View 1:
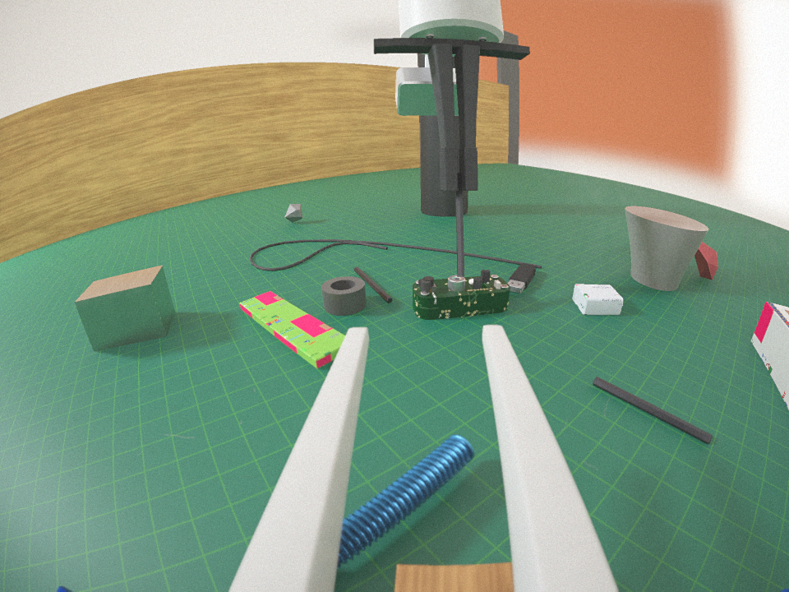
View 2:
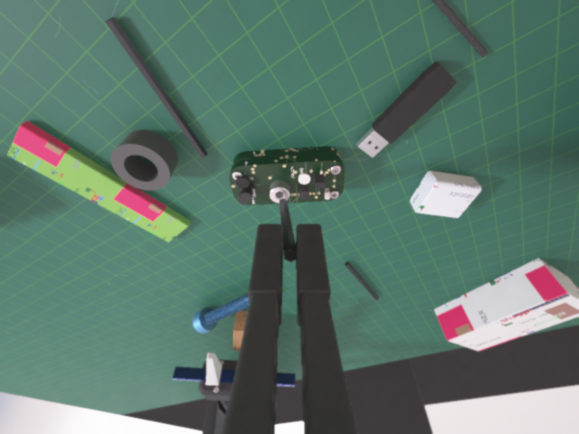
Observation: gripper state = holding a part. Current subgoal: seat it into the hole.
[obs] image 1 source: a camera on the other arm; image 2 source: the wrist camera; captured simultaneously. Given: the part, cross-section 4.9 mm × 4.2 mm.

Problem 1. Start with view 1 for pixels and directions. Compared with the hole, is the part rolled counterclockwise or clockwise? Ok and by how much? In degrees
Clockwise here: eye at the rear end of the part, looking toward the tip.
Unclear from this view: somewhere between 13.0° clockwise and 22.0° counterclockwise. I'd look again from closer, or from another side.
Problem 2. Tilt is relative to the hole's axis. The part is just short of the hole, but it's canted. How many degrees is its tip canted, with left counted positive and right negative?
-3.2°
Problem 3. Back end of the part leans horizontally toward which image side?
Left
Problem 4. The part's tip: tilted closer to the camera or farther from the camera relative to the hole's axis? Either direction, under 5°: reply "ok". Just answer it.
Closer
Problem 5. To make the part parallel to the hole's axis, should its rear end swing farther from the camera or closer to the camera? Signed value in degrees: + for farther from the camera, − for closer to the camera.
-26.1
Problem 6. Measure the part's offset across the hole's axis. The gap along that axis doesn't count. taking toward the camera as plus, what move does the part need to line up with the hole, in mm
-2 mm
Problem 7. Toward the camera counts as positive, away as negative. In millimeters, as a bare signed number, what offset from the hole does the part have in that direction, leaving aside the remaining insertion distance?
2
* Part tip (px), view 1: (460, 276)
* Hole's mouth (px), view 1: (456, 278)
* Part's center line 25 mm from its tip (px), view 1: (460, 238)
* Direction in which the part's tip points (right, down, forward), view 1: [0.00, 1.00, -0.01]
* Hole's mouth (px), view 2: (279, 195)
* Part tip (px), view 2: (283, 202)
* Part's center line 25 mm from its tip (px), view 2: (284, 215)
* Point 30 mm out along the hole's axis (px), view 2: (278, 235)
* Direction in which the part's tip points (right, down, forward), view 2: [-0.06, -0.30, 0.95]
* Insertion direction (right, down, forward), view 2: [-0.01, -0.69, 0.72]
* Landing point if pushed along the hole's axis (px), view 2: (283, 199)
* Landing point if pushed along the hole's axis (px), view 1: (460, 279)
